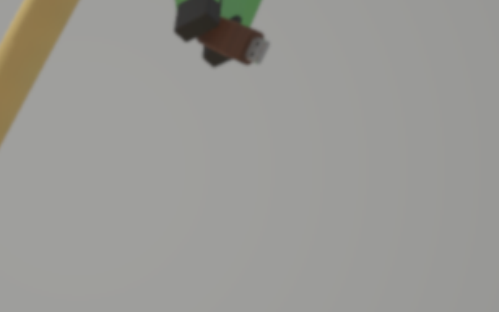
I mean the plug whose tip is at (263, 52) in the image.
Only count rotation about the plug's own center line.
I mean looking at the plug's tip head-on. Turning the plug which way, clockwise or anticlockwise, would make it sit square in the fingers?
clockwise
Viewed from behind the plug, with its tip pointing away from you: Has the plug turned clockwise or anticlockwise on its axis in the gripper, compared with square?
clockwise
